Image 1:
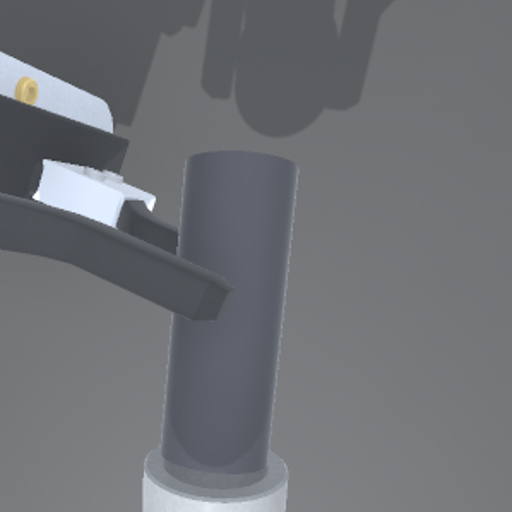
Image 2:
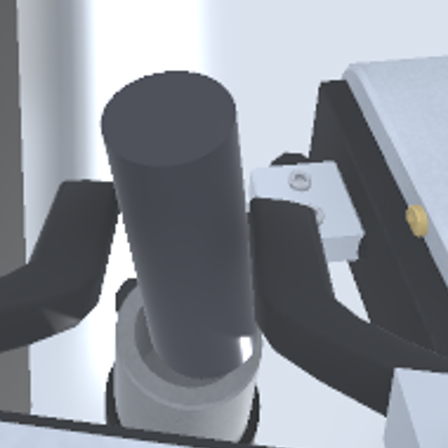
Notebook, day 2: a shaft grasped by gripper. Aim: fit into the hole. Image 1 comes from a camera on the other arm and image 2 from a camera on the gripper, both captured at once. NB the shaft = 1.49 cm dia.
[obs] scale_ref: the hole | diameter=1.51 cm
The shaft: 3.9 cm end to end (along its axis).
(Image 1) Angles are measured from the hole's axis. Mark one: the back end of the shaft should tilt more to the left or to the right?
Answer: left

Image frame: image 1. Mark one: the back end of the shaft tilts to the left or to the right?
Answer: right

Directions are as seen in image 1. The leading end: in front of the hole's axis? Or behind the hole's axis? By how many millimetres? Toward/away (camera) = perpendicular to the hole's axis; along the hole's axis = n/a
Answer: In front, 2 mm

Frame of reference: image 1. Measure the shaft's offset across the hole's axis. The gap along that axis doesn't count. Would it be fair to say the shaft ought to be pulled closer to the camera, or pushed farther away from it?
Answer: pushed

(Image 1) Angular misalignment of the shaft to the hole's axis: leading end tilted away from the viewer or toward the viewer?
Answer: Toward

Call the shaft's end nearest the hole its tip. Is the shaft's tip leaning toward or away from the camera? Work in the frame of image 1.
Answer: It's leaning toward the camera.
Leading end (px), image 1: [213, 455]
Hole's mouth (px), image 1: [215, 462]
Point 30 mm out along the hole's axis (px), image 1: [225, 248]
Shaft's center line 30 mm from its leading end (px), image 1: [234, 235]
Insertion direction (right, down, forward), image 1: [-0.02, 0.97, 0.24]
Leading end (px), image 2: [203, 325]
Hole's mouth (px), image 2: [188, 332]
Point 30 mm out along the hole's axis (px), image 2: [202, 187]
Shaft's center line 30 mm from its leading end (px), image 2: [177, 172]
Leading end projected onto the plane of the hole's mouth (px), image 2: [202, 333]
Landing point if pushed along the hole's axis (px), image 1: [213, 469]
